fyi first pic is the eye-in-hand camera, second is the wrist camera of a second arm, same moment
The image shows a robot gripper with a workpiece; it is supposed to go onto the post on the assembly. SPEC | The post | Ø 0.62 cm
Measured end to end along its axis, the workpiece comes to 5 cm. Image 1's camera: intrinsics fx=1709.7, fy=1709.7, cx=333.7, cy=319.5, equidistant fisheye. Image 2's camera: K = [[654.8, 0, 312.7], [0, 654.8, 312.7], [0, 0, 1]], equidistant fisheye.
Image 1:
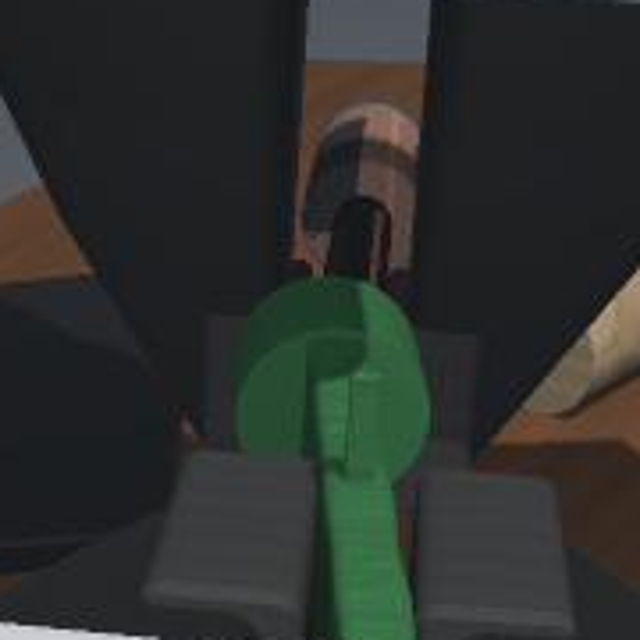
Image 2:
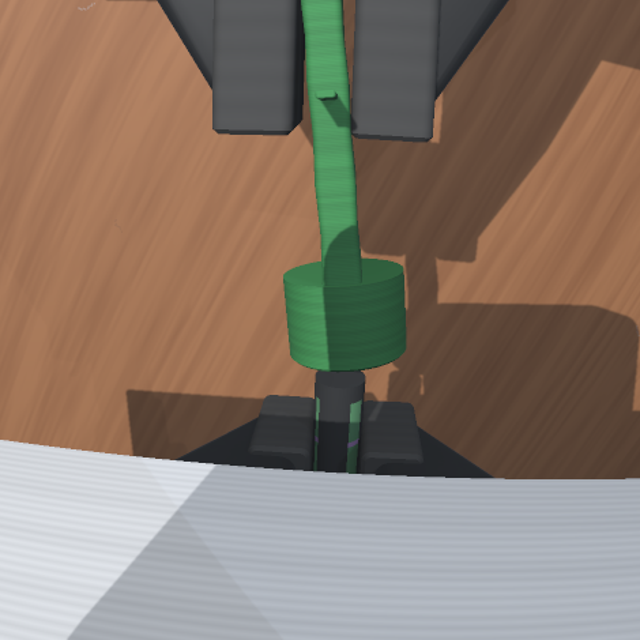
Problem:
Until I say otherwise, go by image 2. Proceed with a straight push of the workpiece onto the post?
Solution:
No. Tilt the workpiece's back end 7° right and 5° closer to the camera, pivoting on its leading end. Shift the workpiece 0.0007 m left and 0.0097 m farther from the camera. Then slide it straight on.
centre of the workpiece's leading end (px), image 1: [326, 358]
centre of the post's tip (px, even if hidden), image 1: [333, 443]
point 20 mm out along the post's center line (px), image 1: [316, 570]
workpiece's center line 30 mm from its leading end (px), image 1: [356, 610]
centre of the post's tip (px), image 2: [340, 376]
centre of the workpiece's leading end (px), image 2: [348, 350]
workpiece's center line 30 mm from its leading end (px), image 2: [327, 55]
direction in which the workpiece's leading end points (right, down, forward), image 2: [0.08, 0.95, 0.29]
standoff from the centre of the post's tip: 0.0081 m
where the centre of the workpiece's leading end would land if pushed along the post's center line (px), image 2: [344, 417]
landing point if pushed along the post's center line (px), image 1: [332, 318]
